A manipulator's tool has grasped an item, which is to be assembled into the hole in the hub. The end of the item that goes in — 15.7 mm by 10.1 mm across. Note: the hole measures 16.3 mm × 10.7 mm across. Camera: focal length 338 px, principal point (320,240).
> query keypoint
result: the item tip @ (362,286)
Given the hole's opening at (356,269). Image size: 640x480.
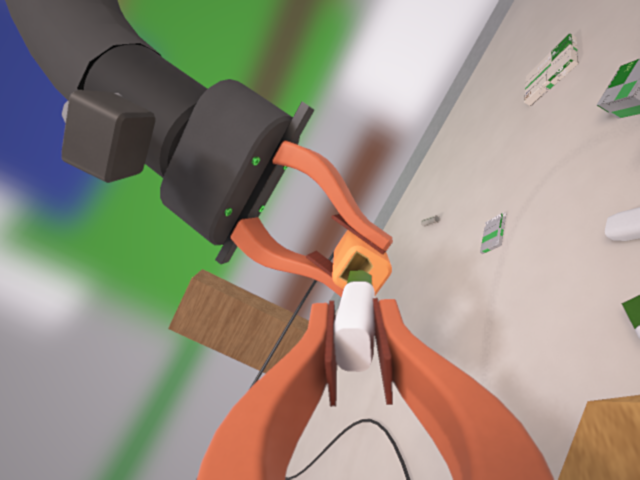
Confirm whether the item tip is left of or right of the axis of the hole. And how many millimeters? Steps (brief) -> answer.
Leading end at (362,286), hole at (356,269)
Gap along the axis ≈ 17.7 mm
Pushed straight in, it lands at (360,271)
Its miss has a component of 3.0 px right
Scale that way ≈ 1.93 px/mm
Offset = 3.0 / 1.93 = 1.6 mm
Answer: 1.6 mm right

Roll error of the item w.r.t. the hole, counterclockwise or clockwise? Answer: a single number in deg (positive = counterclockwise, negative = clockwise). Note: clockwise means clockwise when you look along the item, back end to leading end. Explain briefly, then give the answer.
Across its leading end, its midline runs from (351,286) to (372,286)
Matched to the hole, that would run from (352,280) to (371,292)
So it's rolled about 36° counterclockwise
Answer: 36

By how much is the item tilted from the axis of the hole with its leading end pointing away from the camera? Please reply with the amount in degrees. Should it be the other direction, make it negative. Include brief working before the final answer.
If it were straight, the item would be seen about 26° from end-on
It's seen about 22° from end-on
Its back end leans 26 - 22 = 4° toward the camera, so its leading end points away from the camera
Answer: 4

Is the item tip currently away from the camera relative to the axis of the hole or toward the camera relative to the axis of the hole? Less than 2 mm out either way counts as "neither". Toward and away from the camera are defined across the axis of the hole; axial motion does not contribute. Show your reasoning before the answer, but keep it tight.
Leading end at (362,286), hole at (356,269)
Gap along the axis ≈ 17.7 mm
Pushed straight in, it lands at (360,271)
Its miss has a component of 2.0 px away from the camera
Scale that way ≈ 1.77 px/mm
Offset = 2.0 / 1.77 = 1.1 mm
Answer: neither

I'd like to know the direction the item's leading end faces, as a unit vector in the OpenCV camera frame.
[0.17, -0.24, 0.96]

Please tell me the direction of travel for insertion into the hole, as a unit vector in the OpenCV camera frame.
[0.06, -0.30, 0.95]

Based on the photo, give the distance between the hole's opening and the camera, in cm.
17.8 cm

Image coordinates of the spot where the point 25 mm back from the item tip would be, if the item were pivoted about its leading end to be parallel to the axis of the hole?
(365,313)

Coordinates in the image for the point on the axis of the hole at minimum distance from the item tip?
(358,284)
